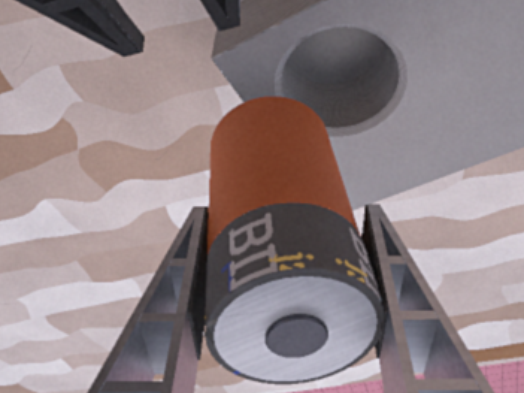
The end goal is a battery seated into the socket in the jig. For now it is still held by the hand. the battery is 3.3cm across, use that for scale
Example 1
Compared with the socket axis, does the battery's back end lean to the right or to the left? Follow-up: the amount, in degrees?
right, 6°

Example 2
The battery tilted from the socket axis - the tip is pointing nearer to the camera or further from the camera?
further

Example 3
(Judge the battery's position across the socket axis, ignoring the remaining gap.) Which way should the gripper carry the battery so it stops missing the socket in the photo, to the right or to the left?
It should carry it to the right.

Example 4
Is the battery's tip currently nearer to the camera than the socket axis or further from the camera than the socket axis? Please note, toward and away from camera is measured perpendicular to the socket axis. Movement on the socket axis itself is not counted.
further

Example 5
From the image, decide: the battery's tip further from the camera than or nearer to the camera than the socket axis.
further

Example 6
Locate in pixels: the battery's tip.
(269, 148)

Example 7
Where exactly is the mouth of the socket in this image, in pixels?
(340, 84)

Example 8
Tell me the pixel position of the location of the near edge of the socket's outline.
(339, 31)

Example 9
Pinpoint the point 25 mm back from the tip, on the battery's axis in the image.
(278, 205)

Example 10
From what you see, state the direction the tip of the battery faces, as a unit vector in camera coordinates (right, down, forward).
[-0.09, -0.56, 0.82]

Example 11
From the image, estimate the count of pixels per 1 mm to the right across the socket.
3.5

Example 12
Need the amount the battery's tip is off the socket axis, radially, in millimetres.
23.4 mm
